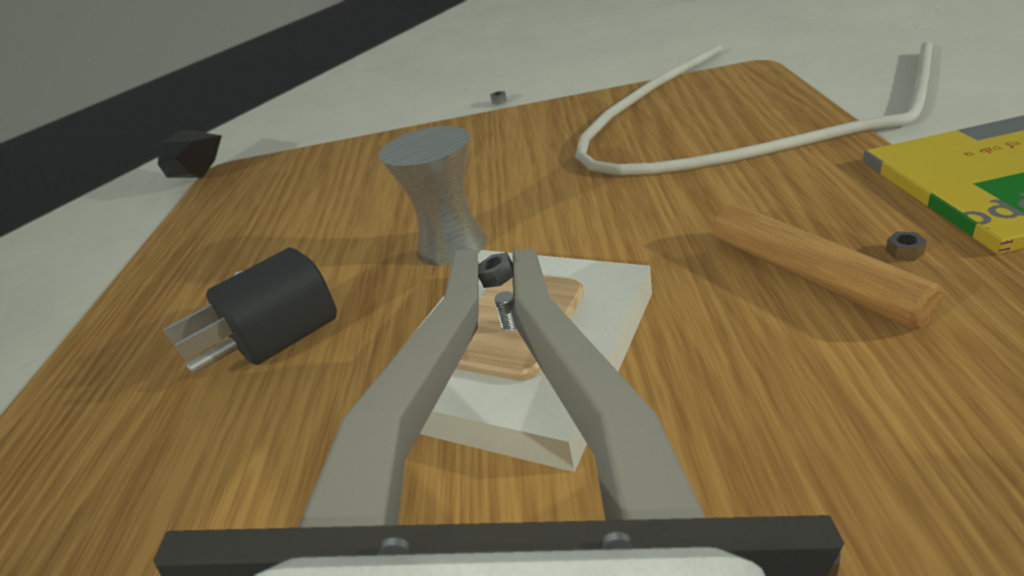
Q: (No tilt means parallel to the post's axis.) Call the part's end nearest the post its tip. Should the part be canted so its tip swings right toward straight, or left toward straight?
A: Left
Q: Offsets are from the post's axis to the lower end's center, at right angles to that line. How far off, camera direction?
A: 1 mm too close to the camera.
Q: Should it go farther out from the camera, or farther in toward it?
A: Farther out from the camera, 1 mm.
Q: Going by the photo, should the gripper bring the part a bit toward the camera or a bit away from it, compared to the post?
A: A bit away from the camera, 1 mm.
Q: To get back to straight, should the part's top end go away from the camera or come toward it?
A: Toward
